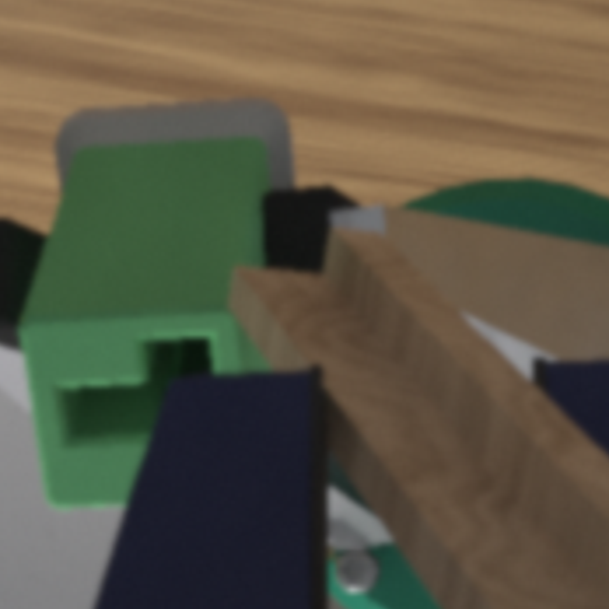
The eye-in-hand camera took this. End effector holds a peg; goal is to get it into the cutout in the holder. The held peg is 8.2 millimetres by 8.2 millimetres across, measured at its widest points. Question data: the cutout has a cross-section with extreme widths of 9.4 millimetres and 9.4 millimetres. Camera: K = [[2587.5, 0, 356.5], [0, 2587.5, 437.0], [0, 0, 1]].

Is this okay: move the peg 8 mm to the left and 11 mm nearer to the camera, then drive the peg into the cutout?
No. That move goes the wrong way. Tilt the peg's rear end 13° to the left and 13° further from the camera, pivoting on its tip. Twist it 15° anticlockwise, as seen from its rear end. Shift the peg 8 mm to the left and 11 mm further from the camera. Then guide it straight in.
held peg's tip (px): [298, 291]
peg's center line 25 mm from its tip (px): [403, 419]
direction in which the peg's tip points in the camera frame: [-0.23, -0.31, 0.92]
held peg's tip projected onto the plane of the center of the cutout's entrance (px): [299, 278]
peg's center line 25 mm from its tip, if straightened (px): [275, 506]
